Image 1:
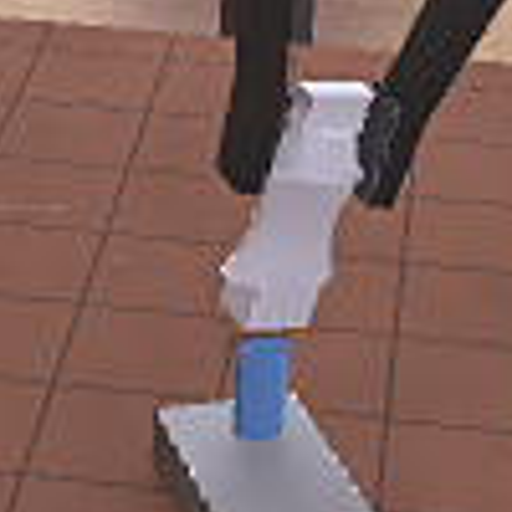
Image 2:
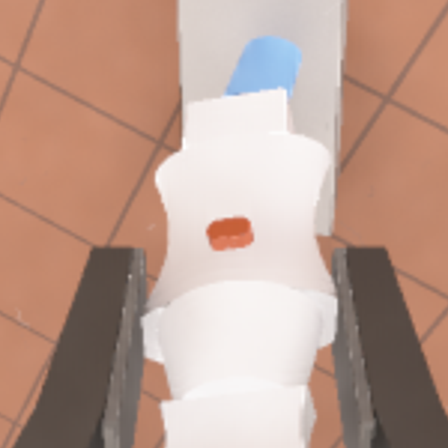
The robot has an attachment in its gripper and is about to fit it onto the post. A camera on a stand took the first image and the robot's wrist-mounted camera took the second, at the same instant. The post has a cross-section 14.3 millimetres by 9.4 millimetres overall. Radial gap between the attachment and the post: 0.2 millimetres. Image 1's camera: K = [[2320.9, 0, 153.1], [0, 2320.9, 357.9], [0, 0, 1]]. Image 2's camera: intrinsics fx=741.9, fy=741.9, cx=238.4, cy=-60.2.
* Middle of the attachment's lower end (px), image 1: (262,313)
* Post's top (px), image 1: (264,347)
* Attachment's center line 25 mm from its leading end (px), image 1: (289,232)
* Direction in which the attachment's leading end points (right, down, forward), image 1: [-0.25, 0.82, 0.52]
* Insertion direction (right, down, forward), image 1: [-0.04, 0.86, 0.51]
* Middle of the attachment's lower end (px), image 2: (242,124)
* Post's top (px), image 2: (251,111)
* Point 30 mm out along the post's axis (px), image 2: (217,205)
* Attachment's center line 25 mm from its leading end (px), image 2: (241,220)
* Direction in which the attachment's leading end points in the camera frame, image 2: [0.02, -0.42, 0.91]
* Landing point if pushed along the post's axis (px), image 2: (251,101)
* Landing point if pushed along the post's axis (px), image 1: (260,342)
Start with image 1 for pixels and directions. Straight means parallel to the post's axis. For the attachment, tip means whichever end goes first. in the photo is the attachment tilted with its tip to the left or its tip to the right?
left
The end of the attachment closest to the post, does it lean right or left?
It leans left.
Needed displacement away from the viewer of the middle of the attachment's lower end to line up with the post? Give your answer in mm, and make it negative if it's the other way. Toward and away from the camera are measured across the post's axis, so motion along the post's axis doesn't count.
-2.3
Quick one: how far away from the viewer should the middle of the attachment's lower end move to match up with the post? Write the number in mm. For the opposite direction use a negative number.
-2.3
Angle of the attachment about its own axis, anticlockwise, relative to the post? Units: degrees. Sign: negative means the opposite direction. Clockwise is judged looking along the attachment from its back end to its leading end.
11
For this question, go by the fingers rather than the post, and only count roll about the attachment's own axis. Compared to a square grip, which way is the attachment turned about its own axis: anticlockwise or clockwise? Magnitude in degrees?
12 degrees anticlockwise
